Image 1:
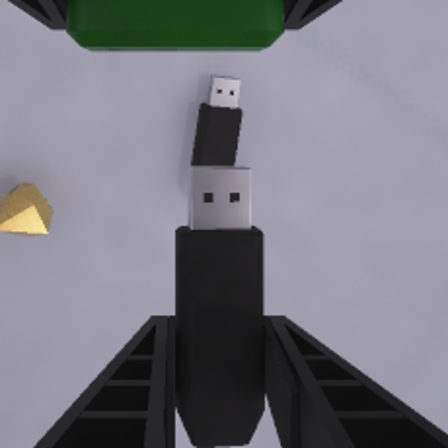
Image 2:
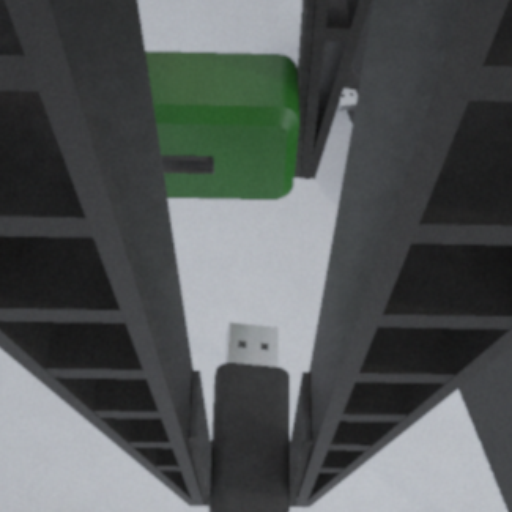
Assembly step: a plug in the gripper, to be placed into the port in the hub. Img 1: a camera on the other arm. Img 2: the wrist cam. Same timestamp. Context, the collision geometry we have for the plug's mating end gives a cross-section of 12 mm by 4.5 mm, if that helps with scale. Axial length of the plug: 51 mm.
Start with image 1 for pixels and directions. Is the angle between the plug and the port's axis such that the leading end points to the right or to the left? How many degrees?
0°
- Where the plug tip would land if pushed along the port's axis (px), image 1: [218, 55]
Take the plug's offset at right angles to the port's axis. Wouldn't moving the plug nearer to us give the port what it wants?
Yes
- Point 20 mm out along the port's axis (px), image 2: [179, 244]
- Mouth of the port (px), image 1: [141, 49]
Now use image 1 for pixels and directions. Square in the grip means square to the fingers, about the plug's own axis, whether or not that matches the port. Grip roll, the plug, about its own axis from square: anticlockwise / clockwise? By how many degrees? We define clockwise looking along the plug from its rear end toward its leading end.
9° clockwise
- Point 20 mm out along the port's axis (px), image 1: [140, 169]
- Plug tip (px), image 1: [218, 167]
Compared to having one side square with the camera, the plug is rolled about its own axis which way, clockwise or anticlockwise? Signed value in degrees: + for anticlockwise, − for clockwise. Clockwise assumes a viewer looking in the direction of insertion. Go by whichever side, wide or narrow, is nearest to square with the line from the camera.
-12
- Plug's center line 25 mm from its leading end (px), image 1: [219, 297]
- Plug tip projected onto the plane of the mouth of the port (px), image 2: [253, 250]
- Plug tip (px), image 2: [252, 329]
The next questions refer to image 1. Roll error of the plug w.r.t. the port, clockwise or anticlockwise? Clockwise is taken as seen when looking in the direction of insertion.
Clockwise
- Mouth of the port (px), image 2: [184, 164]
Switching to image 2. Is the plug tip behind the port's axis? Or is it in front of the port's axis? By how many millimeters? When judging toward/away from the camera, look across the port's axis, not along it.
26 mm behind
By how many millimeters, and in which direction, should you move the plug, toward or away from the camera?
26 mm toward the camera
